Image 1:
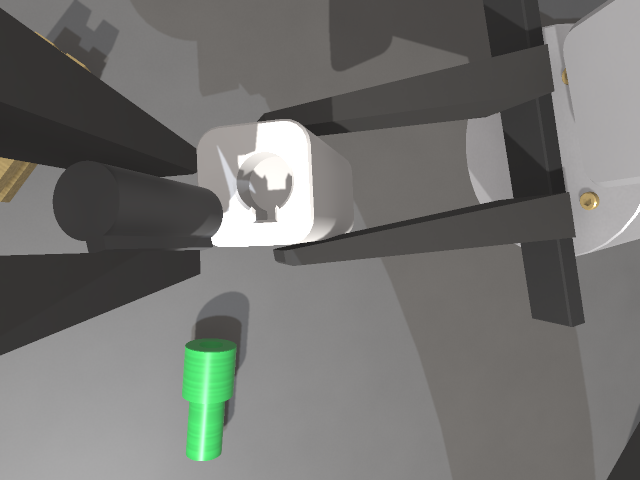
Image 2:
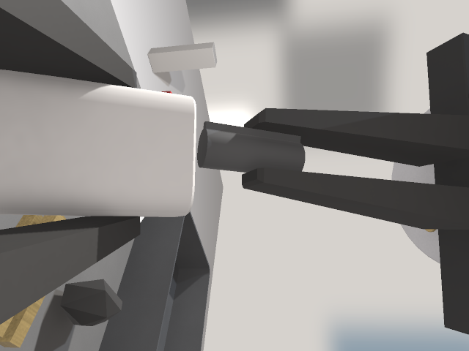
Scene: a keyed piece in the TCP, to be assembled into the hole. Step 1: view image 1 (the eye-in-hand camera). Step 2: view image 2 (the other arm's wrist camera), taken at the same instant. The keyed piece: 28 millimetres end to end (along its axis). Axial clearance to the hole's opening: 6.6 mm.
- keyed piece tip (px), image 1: [198, 214]
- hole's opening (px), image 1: [262, 181]
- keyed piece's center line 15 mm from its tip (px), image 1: [149, 208]
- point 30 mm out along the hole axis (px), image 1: [179, 159]
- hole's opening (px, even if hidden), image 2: [185, 161]
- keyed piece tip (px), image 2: [202, 147]
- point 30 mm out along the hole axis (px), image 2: [301, 170]
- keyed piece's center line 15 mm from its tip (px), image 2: [254, 154]
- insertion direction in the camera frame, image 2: [-0.94, -0.06, -0.34]
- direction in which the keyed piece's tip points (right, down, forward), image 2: [-0.94, -0.10, -0.34]
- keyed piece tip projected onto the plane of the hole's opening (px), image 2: [177, 145]
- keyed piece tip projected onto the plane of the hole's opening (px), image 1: [214, 215]

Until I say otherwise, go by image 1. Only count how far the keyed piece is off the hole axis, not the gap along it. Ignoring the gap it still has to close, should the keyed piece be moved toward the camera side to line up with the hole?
Yes

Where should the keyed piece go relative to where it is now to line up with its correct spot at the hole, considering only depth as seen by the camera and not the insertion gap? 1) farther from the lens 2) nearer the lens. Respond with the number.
2

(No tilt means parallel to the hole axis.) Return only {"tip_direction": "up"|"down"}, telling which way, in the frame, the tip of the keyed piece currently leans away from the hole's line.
{"tip_direction": "down"}

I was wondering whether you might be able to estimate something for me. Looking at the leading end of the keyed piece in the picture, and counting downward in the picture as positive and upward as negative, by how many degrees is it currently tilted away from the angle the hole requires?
+2.1°

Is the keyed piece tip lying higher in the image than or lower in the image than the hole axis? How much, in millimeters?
8 mm lower

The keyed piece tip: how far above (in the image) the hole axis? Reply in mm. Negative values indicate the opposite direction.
-8

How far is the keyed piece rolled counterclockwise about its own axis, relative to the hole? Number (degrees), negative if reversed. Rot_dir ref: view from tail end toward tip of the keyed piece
13.8

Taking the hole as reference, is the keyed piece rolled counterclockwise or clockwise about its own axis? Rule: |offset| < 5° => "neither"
counterclockwise

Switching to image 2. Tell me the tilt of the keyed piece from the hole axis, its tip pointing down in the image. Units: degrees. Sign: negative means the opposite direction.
-2.1

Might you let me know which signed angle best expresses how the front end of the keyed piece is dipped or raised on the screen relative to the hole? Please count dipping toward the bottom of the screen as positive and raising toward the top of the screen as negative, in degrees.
-2.1°

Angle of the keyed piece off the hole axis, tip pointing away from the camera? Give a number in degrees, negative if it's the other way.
0.4
